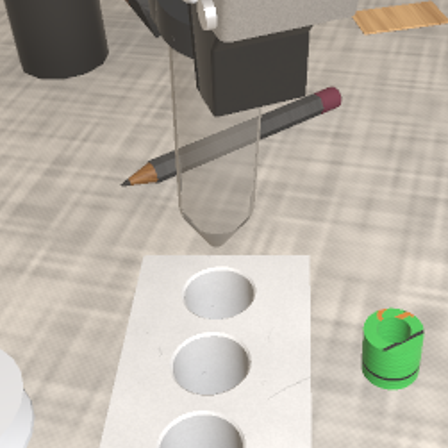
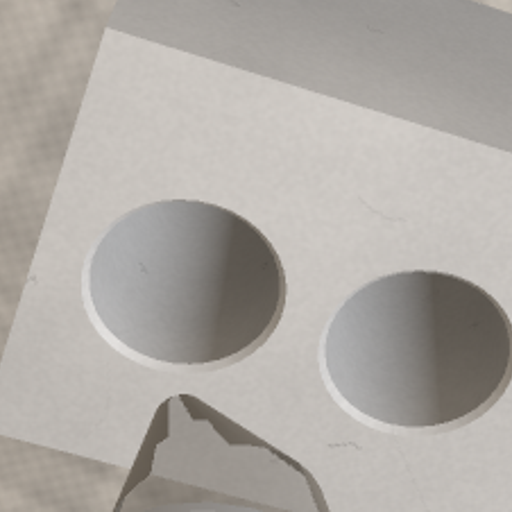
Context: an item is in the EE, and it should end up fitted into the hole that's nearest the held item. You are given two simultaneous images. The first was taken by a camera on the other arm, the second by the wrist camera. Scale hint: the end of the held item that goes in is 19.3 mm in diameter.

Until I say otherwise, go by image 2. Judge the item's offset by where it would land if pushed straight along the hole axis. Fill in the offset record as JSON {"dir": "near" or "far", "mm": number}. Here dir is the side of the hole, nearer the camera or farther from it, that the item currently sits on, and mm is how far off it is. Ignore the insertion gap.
{"dir": "near", "mm": 1.0}
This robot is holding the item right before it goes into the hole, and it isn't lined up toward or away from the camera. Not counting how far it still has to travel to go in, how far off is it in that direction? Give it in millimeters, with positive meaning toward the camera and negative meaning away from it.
+1.0 mm
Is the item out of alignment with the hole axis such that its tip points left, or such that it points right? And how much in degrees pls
left, 16.2°
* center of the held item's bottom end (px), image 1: (216, 239)
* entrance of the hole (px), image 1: (218, 292)
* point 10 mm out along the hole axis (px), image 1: (216, 267)
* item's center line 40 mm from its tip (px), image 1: (216, 144)
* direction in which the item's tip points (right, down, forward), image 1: [-0.05, 0.55, 0.83]
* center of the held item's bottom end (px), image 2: (179, 416)
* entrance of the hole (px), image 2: (184, 288)
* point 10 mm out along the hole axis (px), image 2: (172, 344)
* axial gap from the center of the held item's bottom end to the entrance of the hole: 22.0 mm
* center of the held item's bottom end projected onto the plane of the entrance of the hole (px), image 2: (204, 284)
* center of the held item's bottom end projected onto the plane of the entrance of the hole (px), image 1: (222, 296)
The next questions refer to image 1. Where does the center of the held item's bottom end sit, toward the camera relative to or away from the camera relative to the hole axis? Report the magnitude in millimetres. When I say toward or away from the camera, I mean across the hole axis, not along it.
toward, 2.1 mm
